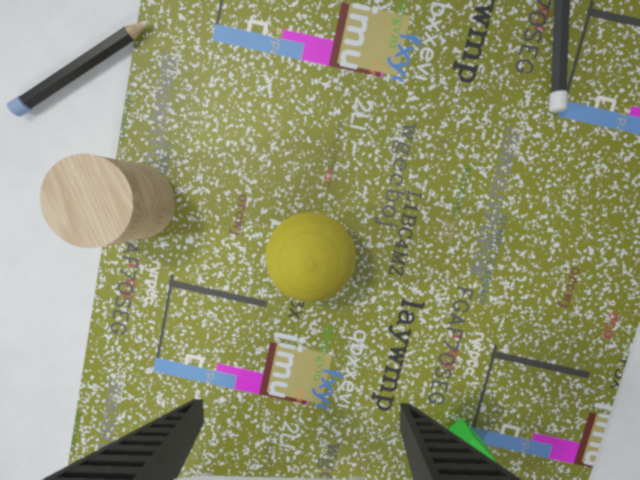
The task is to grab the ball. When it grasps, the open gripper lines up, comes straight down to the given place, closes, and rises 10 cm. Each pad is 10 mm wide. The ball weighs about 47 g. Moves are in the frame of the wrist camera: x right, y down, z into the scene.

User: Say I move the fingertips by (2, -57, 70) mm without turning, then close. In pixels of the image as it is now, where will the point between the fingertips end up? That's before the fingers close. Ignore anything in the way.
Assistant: (311, 260)

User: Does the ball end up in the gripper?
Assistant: Yes
